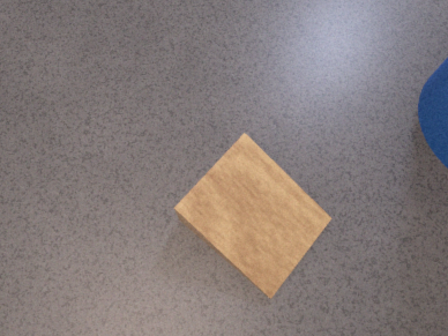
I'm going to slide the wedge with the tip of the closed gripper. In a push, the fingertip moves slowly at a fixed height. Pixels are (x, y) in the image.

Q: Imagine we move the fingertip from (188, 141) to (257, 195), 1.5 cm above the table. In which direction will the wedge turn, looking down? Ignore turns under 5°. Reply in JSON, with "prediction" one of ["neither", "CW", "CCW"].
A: {"prediction": "CW"}
